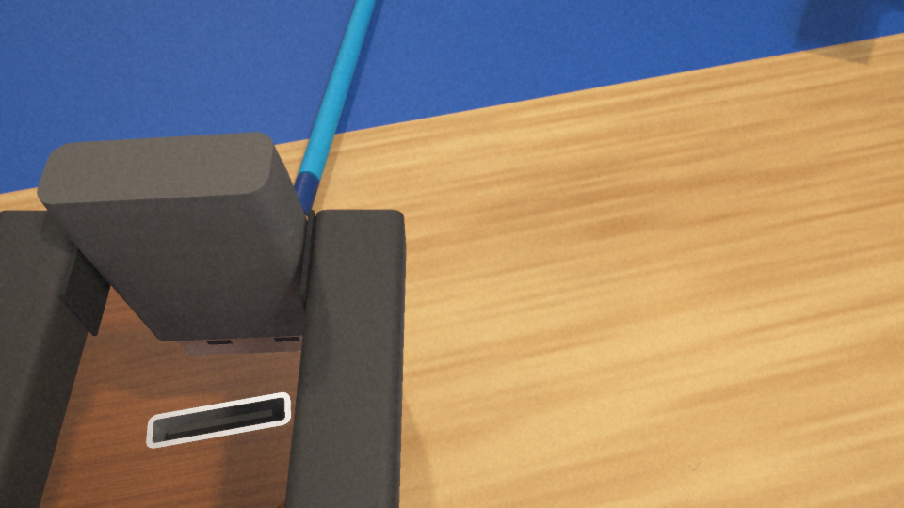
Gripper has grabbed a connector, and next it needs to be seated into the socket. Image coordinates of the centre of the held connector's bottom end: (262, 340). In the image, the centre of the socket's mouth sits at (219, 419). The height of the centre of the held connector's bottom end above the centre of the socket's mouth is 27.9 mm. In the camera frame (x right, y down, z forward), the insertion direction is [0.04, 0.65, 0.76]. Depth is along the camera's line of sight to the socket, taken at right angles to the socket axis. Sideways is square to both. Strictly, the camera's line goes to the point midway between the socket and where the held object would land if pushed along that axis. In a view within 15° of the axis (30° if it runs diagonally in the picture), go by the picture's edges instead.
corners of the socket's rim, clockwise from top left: (153, 420), (284, 396), (285, 419), (151, 443)
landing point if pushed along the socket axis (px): (293, 415)
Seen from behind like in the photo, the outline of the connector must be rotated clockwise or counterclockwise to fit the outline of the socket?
counterclockwise
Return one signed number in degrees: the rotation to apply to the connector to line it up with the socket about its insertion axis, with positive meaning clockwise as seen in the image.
-10
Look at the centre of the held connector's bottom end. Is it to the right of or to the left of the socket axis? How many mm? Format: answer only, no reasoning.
right, 13.7 mm
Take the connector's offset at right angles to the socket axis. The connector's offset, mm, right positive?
13.7 mm
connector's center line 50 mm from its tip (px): (156, 167)
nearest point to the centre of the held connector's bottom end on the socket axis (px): (177, 345)
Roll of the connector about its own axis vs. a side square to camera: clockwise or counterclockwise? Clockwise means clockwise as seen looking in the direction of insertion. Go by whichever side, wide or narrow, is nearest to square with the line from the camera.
clockwise
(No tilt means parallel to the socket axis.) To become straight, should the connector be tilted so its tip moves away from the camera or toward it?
It should be tilted so its tip moves toward the camera.
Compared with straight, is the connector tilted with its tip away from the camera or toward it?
It's tilted with its tip away from the camera.
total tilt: 8°
